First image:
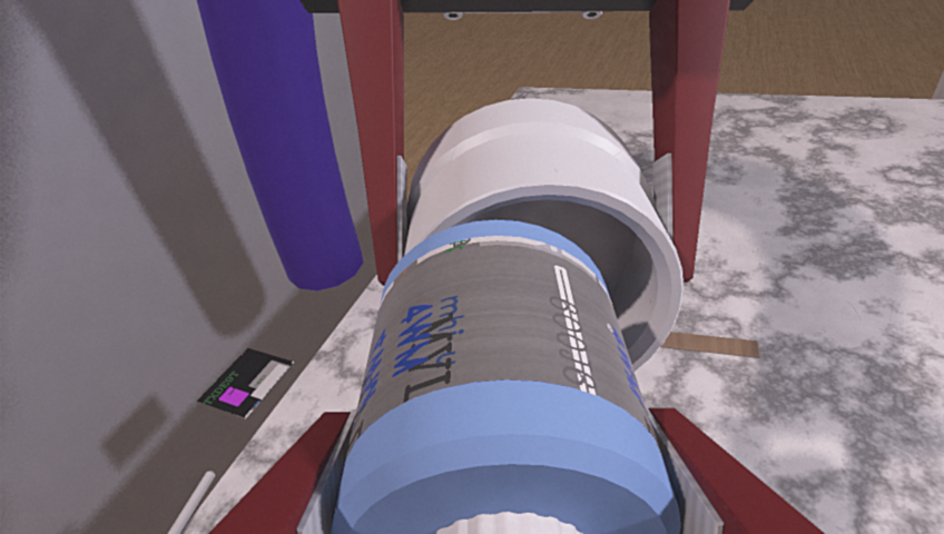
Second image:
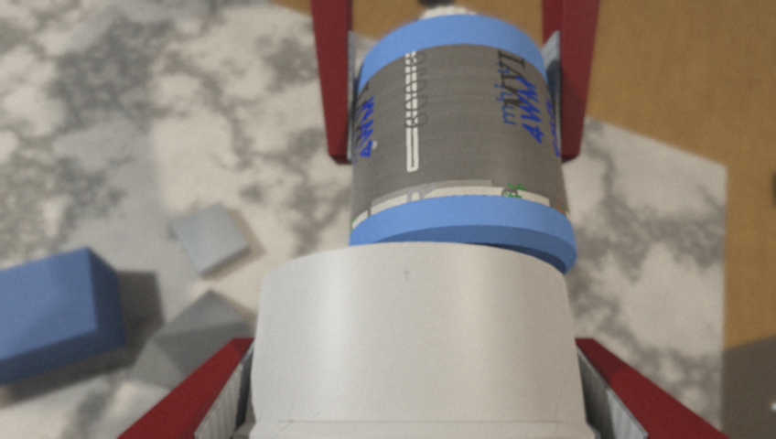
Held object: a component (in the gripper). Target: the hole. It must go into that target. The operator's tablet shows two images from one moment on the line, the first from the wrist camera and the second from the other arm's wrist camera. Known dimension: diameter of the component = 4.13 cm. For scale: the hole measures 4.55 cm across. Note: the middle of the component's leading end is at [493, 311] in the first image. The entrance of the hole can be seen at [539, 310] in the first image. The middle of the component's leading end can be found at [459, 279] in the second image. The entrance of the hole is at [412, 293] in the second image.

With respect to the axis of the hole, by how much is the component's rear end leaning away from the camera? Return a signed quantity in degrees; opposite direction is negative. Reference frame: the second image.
0
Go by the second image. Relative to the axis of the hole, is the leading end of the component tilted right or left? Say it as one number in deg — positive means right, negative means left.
0
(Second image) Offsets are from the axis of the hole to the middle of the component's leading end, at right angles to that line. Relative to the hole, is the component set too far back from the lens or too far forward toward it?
Too far forward toward the lens, 1.0 mm.
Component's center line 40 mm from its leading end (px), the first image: [504, 514]
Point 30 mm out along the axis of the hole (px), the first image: [560, 442]
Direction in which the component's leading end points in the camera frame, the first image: [-0.01, -0.58, 0.82]
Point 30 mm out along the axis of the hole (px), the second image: [409, 155]
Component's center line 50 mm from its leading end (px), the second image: [447, 68]
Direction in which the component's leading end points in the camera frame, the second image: [0.00, 0.91, -0.40]
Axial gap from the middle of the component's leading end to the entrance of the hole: 2.2 mm
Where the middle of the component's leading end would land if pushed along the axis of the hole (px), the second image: [460, 291]
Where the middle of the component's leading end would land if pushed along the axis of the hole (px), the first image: [493, 304]
